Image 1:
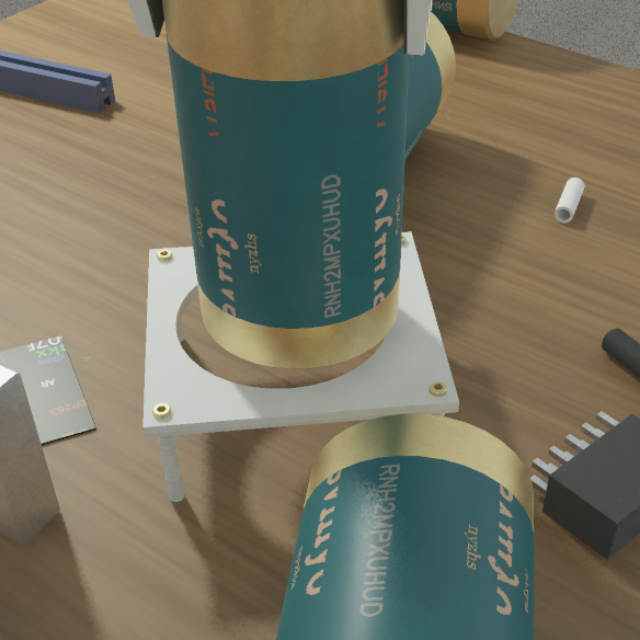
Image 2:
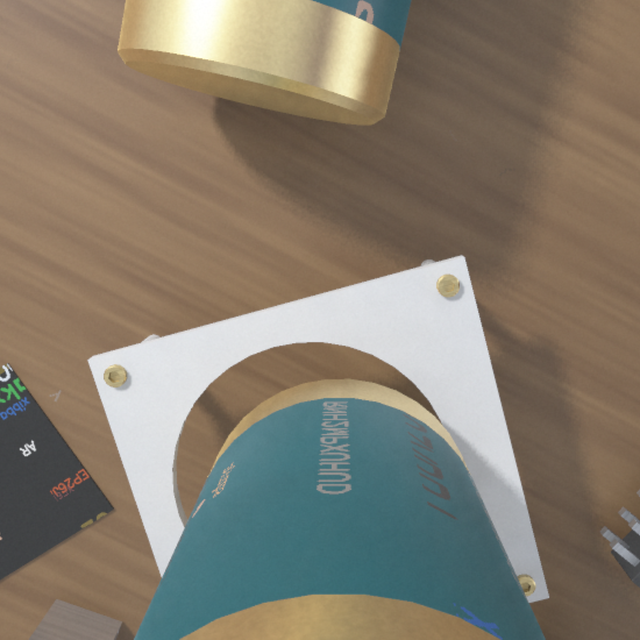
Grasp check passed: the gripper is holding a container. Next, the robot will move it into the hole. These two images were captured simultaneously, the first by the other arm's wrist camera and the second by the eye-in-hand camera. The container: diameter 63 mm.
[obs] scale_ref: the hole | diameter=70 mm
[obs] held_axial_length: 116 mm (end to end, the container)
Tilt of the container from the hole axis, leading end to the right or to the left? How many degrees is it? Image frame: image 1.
0 degrees
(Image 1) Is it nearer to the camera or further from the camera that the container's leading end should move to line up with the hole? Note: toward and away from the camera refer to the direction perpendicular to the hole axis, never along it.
further
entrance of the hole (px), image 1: [282, 316]
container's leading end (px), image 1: [300, 308]
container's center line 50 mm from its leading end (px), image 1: [294, 170]
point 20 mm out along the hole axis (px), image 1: [279, 267]
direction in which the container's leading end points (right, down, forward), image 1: [0.00, 0.72, 0.70]
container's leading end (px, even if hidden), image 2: [339, 503]
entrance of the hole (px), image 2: [312, 479]
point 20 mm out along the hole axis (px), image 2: [309, 514]
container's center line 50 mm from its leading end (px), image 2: [339, 626]
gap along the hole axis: 6.7 mm
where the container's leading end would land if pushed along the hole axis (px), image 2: [339, 491]
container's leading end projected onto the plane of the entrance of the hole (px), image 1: [301, 325]
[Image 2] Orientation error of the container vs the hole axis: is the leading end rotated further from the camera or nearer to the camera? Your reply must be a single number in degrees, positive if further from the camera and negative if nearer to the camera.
0
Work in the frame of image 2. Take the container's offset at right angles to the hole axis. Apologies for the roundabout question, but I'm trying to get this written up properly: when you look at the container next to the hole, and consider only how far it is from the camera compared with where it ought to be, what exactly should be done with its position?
Move it closer to the camera
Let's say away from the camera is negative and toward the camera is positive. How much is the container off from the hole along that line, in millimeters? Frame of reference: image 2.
-3.0 mm
